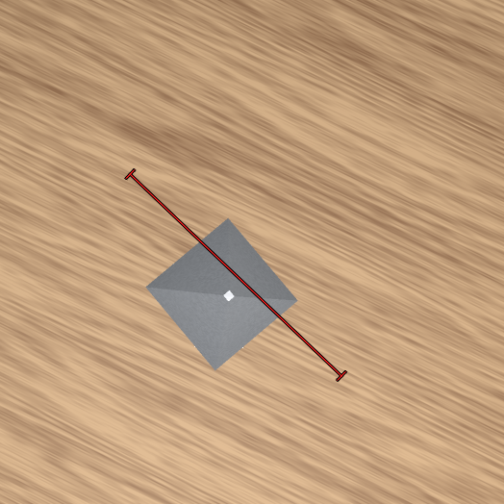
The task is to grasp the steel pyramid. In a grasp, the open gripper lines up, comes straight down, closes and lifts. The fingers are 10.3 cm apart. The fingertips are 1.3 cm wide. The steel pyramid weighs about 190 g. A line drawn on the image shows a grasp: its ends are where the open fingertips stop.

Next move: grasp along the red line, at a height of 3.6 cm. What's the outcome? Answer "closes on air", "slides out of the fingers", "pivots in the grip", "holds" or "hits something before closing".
closes on air
